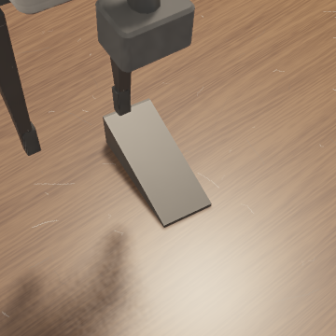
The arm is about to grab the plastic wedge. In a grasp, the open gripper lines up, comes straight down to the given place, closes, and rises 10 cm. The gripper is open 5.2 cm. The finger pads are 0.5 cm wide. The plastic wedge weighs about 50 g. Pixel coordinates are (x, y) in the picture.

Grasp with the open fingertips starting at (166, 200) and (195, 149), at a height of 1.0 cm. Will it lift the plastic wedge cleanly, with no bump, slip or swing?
No
